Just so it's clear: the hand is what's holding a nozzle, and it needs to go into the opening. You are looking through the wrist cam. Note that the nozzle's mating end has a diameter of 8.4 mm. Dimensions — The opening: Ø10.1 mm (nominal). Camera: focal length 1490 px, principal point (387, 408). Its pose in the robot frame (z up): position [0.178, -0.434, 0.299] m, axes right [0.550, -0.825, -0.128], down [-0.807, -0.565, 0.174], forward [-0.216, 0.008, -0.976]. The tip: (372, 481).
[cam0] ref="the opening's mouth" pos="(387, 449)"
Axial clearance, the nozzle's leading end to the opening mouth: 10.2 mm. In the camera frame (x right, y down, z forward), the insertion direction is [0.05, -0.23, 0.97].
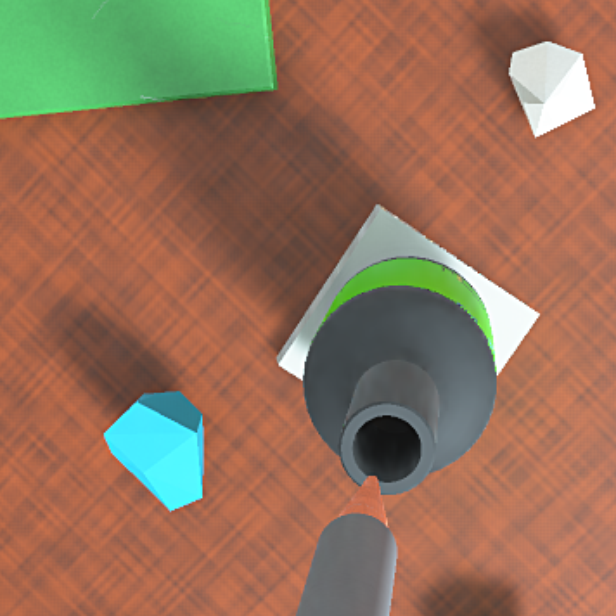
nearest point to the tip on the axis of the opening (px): (383, 467)
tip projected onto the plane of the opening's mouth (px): (376, 461)
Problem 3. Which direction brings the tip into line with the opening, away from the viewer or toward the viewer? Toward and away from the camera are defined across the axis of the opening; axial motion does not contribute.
toward
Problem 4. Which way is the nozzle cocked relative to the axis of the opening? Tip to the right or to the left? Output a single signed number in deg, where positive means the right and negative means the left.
0
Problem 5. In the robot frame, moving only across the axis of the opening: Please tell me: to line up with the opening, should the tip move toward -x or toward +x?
+x
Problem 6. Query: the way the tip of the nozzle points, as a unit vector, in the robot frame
[0.00, 0.10, -1.00]
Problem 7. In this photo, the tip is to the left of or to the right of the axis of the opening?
left
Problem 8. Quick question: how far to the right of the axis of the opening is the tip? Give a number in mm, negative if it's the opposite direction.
-1.2
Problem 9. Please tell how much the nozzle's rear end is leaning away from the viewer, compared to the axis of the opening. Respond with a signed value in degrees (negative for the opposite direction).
0
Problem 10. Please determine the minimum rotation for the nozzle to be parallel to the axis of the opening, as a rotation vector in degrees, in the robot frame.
[0, 0, 0]
